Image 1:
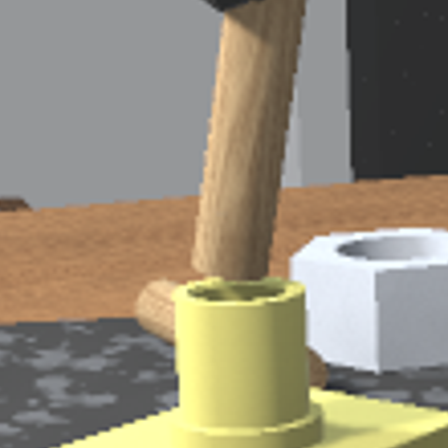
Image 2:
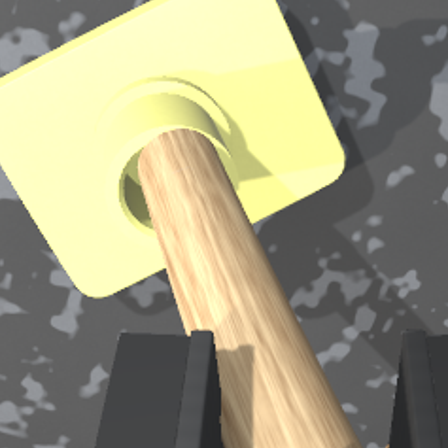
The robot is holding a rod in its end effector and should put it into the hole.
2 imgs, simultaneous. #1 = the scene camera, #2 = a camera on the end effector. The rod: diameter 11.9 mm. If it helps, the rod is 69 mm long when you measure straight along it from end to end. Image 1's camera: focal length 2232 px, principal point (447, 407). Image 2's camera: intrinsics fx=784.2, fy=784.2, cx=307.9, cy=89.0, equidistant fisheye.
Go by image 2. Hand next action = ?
Swing the rod's back end 3° left and 13° closer to the camera, pivoting on its tip. Shift the rod 1.7 mm left and 4.7 mm farther from the camera. Then slide it straight in.
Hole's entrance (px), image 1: (239, 290)
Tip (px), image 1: (230, 267)
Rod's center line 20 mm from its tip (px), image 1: (246, 146)
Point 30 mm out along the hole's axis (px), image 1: (230, 96)
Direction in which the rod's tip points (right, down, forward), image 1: [-0.16, 0.91, 0.39]
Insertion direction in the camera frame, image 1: [0.02, 0.96, 0.26]
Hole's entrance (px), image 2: (172, 190)
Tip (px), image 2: (178, 164)
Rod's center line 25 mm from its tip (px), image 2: (218, 271)
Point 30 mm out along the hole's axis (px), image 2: (196, 283)
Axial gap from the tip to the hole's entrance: 2.6 mm
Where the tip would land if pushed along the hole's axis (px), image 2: (176, 158)
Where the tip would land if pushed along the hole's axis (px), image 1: (231, 283)
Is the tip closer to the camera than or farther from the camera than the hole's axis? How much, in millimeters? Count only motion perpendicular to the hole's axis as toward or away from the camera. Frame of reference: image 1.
4.9 mm farther
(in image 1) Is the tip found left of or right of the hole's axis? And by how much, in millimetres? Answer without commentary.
1.3 mm left
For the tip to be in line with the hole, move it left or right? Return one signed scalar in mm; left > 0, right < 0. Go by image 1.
-1.3
